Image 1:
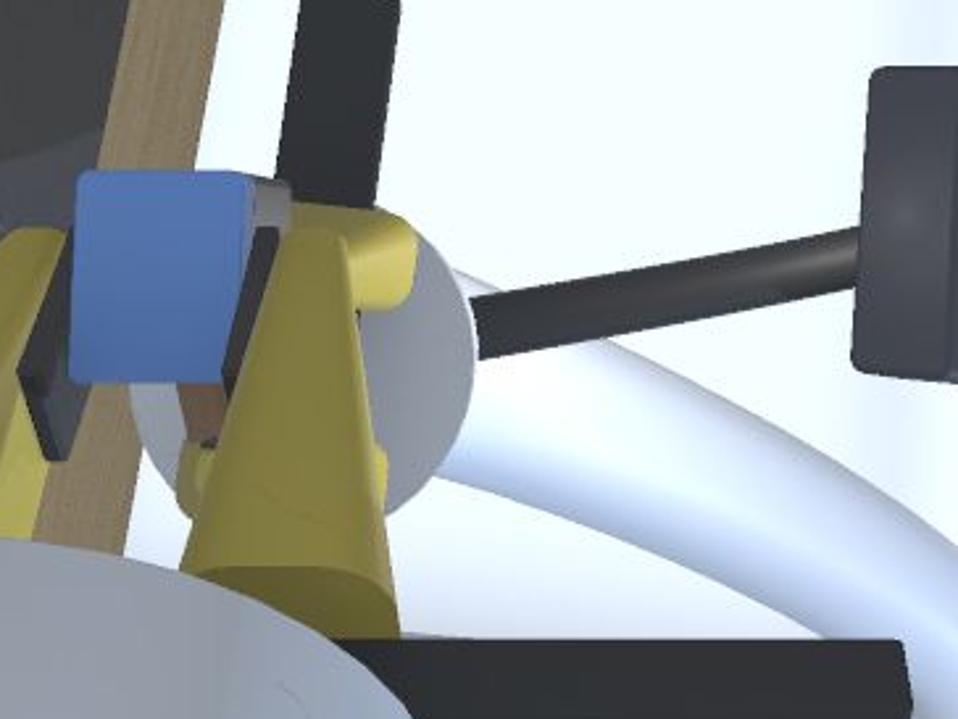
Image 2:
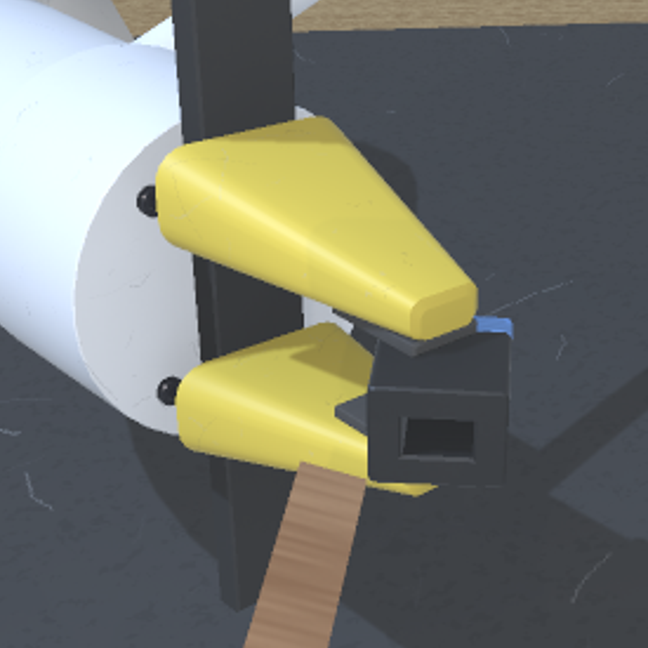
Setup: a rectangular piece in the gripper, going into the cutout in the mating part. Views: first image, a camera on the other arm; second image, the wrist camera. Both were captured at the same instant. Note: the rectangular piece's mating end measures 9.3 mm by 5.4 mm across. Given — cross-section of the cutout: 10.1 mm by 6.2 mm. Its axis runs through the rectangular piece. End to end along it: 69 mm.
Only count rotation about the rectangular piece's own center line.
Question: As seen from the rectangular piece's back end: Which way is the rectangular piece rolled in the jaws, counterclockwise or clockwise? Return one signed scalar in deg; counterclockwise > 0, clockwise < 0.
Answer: -22
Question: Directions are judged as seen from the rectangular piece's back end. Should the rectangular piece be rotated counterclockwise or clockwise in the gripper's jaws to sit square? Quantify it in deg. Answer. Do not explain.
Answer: Counterclockwise, 22 degrees
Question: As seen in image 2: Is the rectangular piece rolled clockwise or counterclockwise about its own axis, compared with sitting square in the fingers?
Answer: Clockwise
